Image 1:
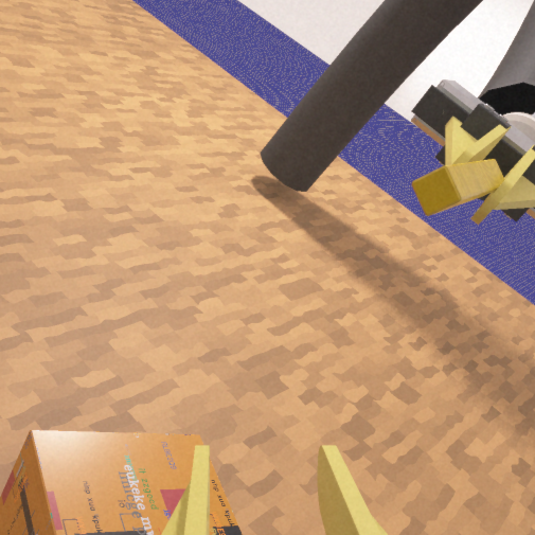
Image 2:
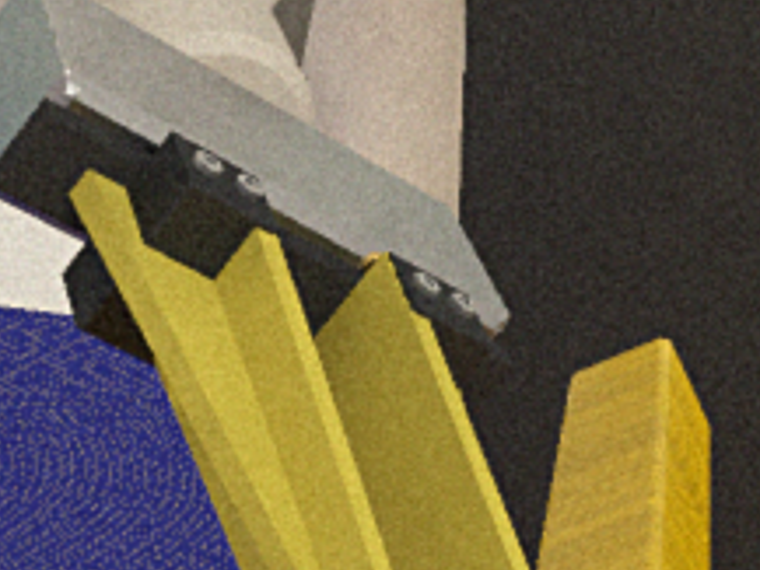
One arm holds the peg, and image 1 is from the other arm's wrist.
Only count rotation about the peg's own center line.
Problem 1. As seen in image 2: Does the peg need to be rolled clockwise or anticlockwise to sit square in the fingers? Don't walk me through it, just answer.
clockwise
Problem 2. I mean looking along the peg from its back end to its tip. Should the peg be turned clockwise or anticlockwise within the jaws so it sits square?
clockwise
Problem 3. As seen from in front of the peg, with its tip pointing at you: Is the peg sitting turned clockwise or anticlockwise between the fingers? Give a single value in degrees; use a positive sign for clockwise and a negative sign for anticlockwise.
+25
